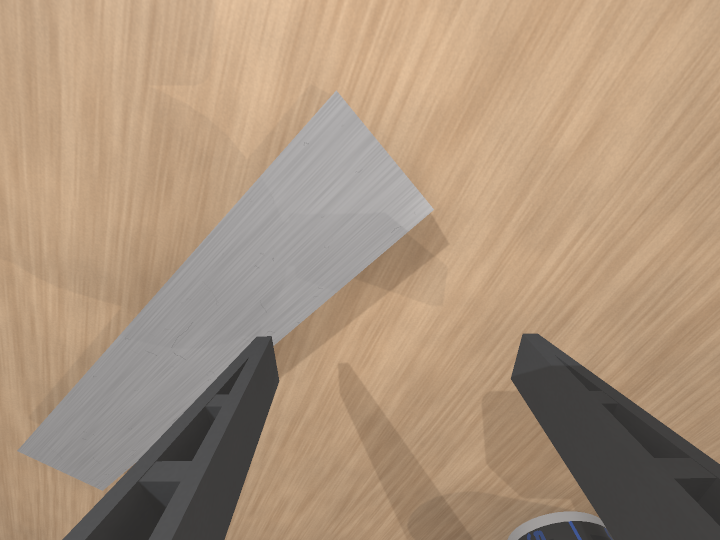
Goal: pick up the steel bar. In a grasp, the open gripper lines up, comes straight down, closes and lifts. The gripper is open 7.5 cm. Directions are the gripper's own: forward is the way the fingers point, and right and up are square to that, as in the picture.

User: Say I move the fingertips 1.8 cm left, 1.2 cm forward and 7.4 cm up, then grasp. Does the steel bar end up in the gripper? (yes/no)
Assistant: no

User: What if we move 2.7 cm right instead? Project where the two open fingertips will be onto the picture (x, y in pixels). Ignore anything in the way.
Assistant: (360, 358) and (602, 356)

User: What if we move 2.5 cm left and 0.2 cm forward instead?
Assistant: (200, 355) and (434, 352)

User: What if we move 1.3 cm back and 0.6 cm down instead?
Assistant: (265, 407) and (536, 405)

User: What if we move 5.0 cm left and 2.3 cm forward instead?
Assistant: (165, 320) and (357, 317)
